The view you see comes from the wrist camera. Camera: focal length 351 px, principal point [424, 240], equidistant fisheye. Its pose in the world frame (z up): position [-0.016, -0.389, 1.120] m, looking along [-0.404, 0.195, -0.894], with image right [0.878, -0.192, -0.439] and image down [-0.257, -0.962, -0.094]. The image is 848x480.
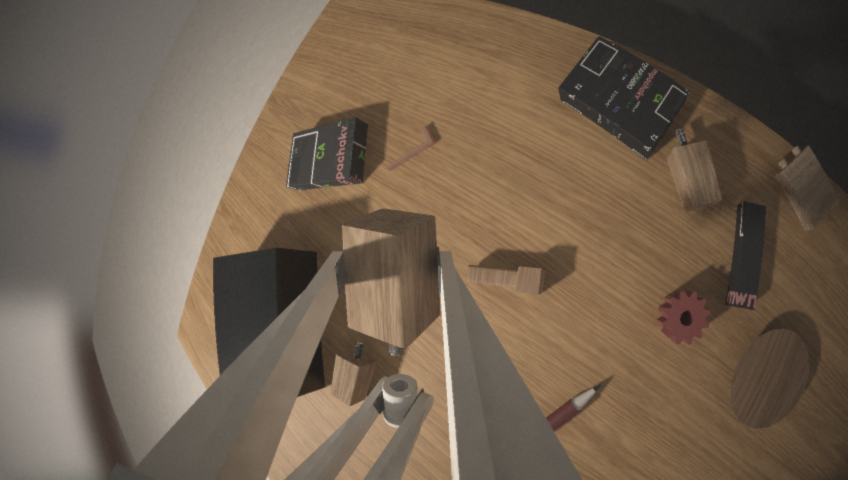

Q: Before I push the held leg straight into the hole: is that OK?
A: Yes. It's lined up and straight, so slide it straight in.
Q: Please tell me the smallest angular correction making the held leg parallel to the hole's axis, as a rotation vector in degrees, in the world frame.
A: [0, 0, 0]
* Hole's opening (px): [399, 384]
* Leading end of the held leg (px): [397, 351]
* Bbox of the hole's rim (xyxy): [391, 379, 408, 390]
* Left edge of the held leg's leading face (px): [389, 351]
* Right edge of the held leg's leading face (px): [404, 350]
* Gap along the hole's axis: 23 mm
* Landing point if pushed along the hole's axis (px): [399, 384]
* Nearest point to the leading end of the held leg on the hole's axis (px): [397, 351]
